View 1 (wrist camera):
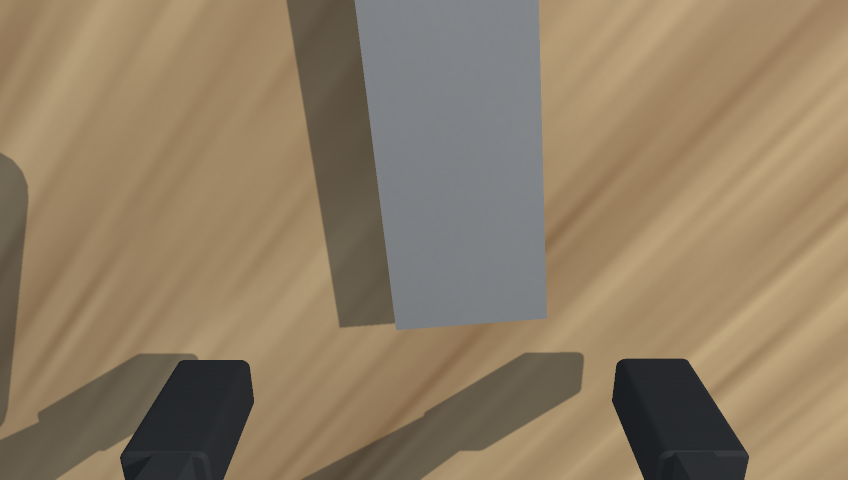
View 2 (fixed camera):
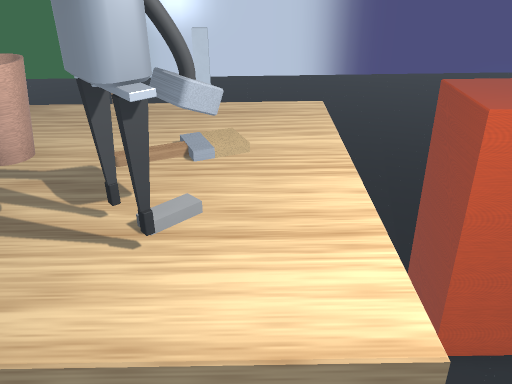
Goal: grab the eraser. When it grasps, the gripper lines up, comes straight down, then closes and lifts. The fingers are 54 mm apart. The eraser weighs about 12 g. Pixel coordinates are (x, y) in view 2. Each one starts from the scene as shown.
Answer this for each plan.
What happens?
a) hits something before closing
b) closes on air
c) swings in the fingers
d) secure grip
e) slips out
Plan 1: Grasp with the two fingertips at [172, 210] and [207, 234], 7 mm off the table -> a
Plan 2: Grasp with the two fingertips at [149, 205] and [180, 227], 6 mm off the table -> d
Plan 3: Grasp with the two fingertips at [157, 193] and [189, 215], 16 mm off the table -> b
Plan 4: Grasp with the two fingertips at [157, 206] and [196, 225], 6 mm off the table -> d
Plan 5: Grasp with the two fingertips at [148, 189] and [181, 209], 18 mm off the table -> b
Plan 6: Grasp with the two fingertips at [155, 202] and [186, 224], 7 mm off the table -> d
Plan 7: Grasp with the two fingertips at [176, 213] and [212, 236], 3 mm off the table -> a
